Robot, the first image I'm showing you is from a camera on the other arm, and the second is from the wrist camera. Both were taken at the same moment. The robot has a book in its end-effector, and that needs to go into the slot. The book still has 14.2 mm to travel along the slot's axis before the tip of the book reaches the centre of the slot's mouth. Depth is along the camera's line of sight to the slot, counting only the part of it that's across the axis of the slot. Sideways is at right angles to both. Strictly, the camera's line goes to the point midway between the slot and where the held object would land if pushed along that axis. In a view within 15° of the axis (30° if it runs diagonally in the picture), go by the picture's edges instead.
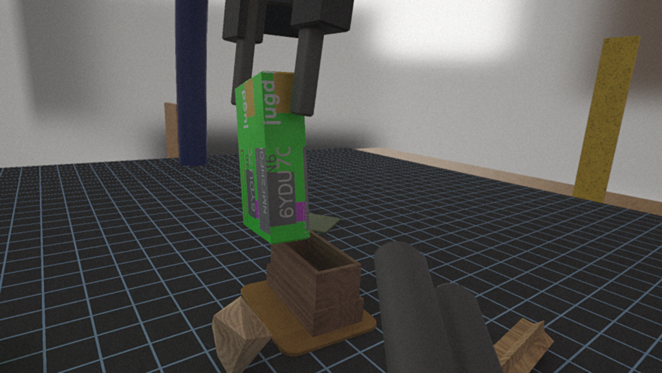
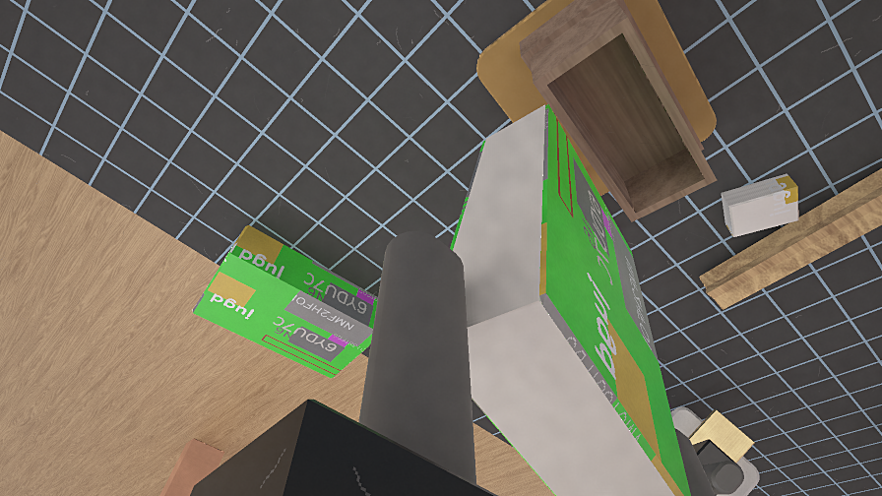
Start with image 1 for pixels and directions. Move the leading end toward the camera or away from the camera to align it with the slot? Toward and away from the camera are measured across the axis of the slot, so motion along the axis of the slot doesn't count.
away
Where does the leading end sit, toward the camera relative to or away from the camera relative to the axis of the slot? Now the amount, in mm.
9.5 mm toward
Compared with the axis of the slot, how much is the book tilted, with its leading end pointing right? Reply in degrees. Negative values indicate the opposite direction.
4
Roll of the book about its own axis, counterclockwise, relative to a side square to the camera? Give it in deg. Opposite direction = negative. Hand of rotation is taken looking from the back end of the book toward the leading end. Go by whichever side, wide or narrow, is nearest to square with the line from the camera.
18
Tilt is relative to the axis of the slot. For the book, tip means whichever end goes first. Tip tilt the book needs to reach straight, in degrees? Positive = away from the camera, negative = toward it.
+8°
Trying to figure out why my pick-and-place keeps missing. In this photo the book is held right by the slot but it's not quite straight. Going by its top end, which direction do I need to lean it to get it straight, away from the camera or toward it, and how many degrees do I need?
Toward the camera, 8°
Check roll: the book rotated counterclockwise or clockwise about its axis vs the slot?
clockwise
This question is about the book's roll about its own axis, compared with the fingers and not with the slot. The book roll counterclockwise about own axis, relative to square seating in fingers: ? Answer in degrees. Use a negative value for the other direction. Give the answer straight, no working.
-10
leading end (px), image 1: [273, 231]
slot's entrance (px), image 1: [312, 248]
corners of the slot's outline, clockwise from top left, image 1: [276, 235], [308, 230], [354, 263], [318, 271]
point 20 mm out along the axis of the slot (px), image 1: [313, 217]
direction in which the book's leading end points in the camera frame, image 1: [0.04, 0.99, 0.11]
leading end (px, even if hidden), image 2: [560, 197]
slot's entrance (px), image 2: [629, 134]
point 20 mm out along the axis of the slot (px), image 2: [645, 168]
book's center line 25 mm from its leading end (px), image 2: [561, 240]
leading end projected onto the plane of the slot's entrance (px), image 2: [555, 172]
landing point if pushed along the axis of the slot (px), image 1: [273, 254]
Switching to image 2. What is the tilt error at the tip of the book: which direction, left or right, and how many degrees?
Right, 3°
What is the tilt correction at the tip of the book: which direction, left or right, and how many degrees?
Left, 3°
